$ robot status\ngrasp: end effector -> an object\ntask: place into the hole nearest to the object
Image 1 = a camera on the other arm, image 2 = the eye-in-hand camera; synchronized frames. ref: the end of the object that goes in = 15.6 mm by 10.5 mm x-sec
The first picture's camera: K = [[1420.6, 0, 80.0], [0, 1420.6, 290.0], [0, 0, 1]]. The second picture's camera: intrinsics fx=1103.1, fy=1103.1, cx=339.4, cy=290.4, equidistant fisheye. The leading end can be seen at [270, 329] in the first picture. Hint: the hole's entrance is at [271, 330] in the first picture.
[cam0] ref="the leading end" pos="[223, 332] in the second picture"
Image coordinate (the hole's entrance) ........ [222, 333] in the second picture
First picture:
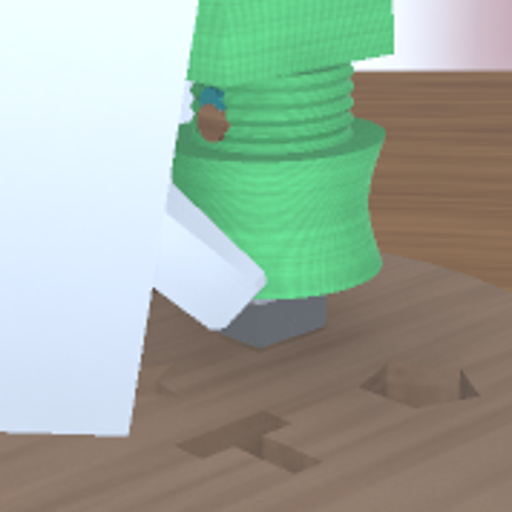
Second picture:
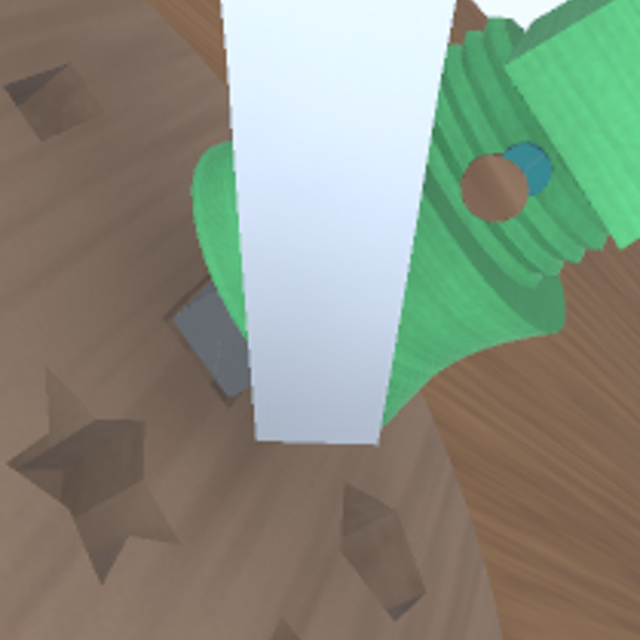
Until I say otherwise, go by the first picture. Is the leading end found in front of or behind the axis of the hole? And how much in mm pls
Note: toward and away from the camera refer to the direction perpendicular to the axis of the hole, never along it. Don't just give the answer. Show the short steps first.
The first picture: leading end at [270, 329], hole at [271, 330]
The second picture: leading end at [223, 332], hole at [222, 333]
Let g be the gap along the axis, d the offset away from the first picture's camera, and s the offset to the right in the first picture
s ≈ 0.0 mm
In the first picture it looks 0.2 mm out along the axis: 0.94 g + 0.35 d = 0.2
In the second picture it looks -0.1 mm across the axis (down is positive): -0.8 d + 0.6 s = -0.1
Solving: g = 0.2 mm, d = 0.1 mm
Final answer: 0.1 mm behind
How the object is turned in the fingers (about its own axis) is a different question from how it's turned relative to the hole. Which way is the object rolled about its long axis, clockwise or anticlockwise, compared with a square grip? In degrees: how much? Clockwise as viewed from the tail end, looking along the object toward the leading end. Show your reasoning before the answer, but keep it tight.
Across its leading end, its midline runs from [238, 340] to [301, 319]
Square in the fingers, that would run from [254, 344] to [286, 315]
So it's rolled about 25° clockwise
Final answer: 25° clockwise
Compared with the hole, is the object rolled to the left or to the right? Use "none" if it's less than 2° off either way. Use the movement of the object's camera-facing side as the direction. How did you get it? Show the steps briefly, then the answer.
Across its leading end, its midline runs from [238, 340] to [301, 319]
Matched to the hole, that would run from [238, 340] to [301, 319]
So it's rolled about 0°
Final answer: none
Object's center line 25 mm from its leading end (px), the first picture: [271, 185]
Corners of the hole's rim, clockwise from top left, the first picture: [214, 333], [281, 311], [327, 327], [259, 350]
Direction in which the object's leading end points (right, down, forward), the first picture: [0.04, 0.95, 0.32]
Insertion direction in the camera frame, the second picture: [-0.79, 0.48, 0.38]
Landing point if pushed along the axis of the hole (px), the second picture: [221, 333]
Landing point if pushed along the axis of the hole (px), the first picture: [270, 330]
